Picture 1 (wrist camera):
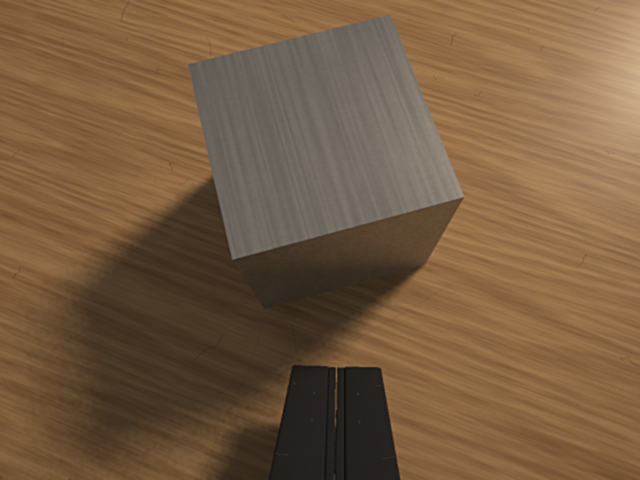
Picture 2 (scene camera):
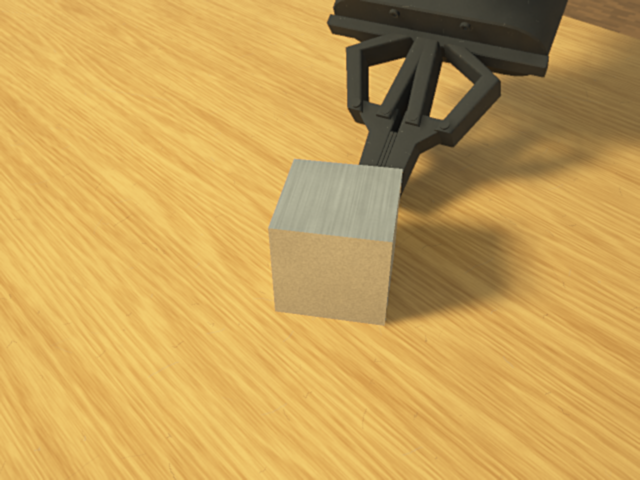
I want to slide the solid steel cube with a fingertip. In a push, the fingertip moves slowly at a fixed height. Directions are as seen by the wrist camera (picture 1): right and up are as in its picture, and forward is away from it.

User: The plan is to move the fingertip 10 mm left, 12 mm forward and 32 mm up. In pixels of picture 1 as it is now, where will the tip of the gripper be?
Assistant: [296, 245]

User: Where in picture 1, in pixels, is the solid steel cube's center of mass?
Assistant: [320, 176]

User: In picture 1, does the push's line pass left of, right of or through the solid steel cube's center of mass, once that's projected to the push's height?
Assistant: Left of it

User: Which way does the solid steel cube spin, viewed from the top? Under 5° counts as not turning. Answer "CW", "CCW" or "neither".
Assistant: CW

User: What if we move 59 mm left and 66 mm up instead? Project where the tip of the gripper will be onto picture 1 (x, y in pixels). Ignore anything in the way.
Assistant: [77, 101]
